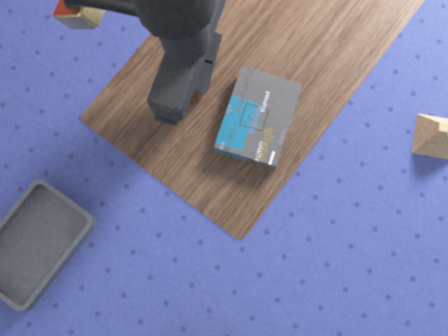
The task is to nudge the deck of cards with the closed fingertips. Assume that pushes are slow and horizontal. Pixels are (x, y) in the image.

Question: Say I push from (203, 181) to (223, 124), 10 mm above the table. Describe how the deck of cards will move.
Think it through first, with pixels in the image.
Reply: In the image, it goes mostly up.
The center of mass is at (258, 117).
The push's line passes left of the center of mass.
Pushing up, left of the center of mass, turns it clockwise.
Answer: It slides, and turns clockwise by about 20° (seen from above).
